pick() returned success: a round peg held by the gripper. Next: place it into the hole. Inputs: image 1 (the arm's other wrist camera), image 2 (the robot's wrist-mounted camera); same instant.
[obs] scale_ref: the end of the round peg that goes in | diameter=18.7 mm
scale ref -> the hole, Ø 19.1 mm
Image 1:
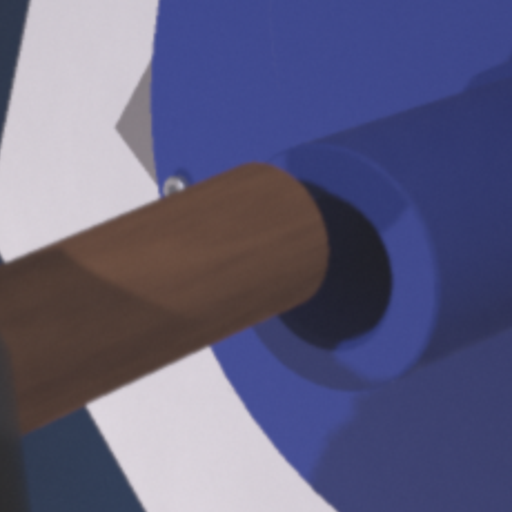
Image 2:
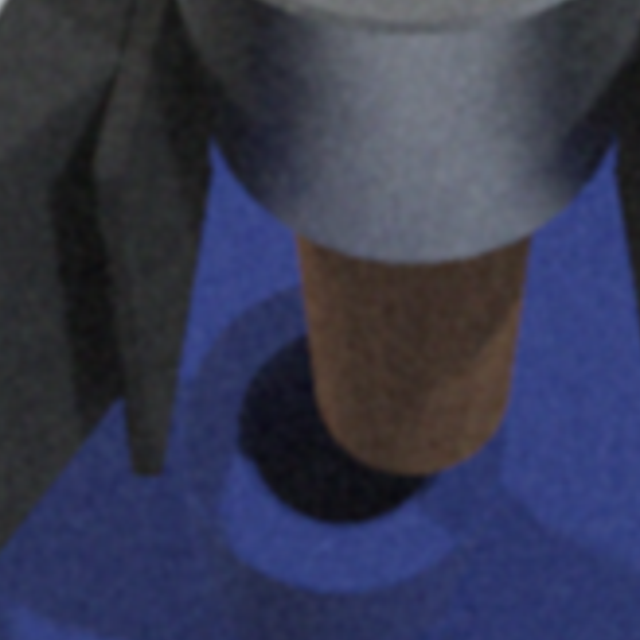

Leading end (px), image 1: (266,235)
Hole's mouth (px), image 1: (321,272)
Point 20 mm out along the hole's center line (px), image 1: (199,318)
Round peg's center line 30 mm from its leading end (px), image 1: (69,323)
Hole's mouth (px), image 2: (344,427)
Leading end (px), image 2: (413,379)
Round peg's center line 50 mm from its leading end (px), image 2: (413,132)
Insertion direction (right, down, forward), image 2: [-0.07, 0.51, 0.86]
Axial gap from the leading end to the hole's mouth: 7.3 mm
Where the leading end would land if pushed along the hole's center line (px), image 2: (408,404)
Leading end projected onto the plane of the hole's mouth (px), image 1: (310,220)
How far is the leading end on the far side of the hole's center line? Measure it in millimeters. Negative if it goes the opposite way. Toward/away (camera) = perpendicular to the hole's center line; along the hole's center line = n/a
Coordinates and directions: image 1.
-1.2
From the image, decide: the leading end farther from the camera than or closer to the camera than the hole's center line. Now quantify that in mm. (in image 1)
Closer, 1.2 mm
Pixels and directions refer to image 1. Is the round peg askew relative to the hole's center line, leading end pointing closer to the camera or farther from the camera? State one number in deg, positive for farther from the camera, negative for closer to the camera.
-2
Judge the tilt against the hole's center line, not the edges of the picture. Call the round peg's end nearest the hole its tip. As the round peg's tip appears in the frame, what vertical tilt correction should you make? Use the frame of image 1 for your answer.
Tip tilted down
